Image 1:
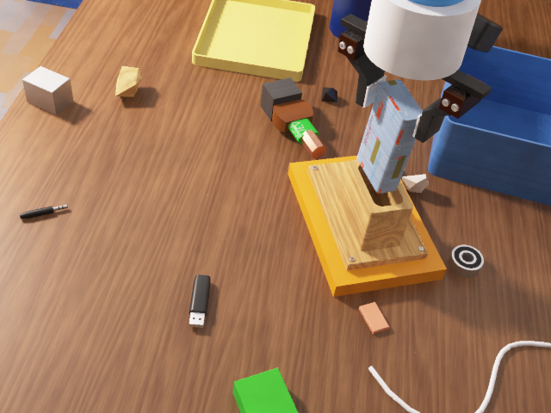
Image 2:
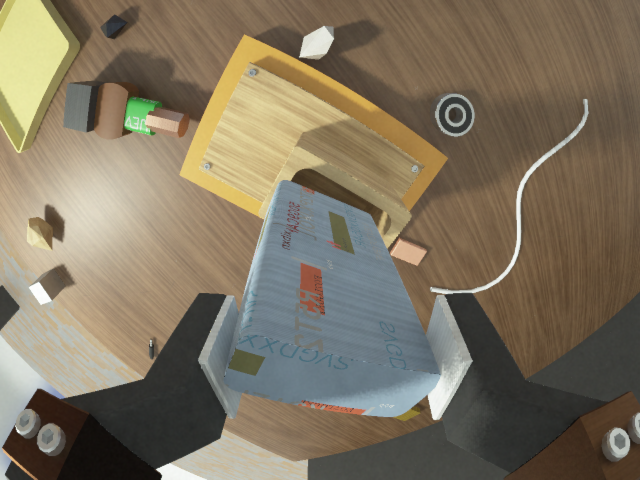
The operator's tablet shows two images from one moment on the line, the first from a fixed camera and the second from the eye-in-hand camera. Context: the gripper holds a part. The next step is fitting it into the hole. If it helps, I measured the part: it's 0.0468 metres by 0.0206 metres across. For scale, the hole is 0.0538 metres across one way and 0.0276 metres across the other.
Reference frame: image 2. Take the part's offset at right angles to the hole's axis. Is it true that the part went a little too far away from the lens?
No
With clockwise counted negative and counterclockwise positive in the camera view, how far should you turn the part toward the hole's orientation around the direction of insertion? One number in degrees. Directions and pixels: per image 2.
-6°
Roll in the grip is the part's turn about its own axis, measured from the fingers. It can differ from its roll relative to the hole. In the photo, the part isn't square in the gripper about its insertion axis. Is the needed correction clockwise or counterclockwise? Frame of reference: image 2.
Counterclockwise
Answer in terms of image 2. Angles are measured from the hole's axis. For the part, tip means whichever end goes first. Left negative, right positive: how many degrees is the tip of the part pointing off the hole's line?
-3°
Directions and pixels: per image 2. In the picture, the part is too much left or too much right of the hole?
Too much left
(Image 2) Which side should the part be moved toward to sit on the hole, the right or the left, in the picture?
right
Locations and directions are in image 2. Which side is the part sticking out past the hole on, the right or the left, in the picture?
left
